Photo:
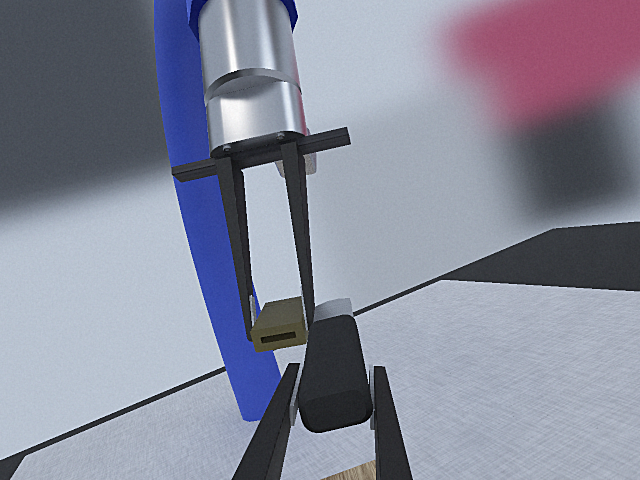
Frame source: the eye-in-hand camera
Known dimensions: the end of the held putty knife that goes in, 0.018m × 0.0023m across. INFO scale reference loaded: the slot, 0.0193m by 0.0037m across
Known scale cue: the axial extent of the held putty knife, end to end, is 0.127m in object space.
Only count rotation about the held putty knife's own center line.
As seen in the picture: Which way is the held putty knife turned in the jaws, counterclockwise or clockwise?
Counterclockwise

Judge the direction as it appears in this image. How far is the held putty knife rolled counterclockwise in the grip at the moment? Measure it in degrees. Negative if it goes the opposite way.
14.6

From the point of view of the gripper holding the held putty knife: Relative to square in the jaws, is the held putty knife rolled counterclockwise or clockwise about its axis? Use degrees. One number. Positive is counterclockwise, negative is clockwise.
14.6

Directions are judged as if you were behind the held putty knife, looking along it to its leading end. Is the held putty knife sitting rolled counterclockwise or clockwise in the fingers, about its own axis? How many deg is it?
14.6° counterclockwise
